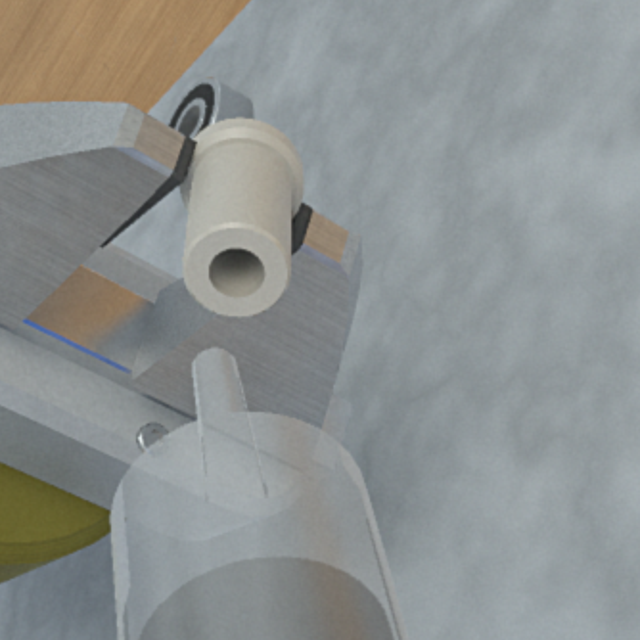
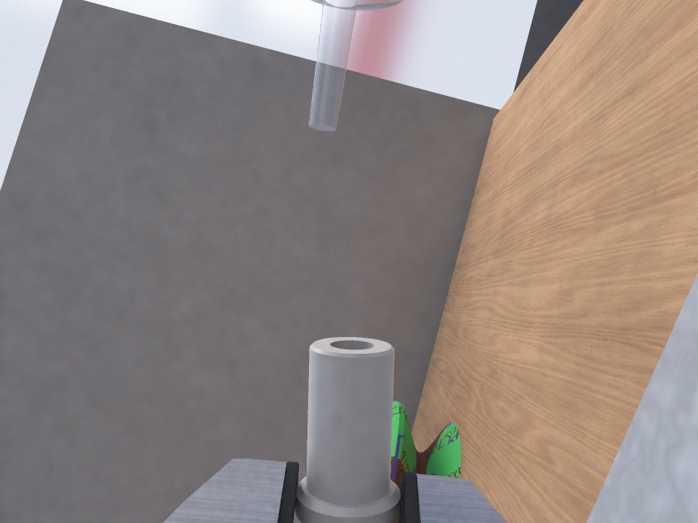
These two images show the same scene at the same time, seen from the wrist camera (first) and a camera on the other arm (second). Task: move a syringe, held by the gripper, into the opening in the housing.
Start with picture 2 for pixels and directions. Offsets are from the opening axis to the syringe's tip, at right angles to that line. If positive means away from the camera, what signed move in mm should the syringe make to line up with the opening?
-5.9 mm

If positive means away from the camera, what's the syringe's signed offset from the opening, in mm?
+5.9 mm

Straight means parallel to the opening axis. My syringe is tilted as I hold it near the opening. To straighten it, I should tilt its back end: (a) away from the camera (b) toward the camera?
b

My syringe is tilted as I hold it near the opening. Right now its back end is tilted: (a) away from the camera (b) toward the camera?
a

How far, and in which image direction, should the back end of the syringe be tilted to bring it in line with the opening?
6° to the left

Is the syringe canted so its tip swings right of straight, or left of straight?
Left
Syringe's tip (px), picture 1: [214, 366]
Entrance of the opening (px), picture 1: [236, 273]
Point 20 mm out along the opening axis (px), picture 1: [230, 376]
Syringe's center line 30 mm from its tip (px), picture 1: [252, 587]
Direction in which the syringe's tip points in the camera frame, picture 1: [-0.17, -0.61, 0.78]
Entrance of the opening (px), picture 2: [352, 344]
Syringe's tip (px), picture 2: [322, 127]
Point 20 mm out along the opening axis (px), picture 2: [356, 198]
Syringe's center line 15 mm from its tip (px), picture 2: [336, 25]
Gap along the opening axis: 30.2 mm
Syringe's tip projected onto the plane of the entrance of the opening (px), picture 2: [317, 335]
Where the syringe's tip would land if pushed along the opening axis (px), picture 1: [226, 208]

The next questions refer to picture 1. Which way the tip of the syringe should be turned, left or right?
It should be turned to the right.
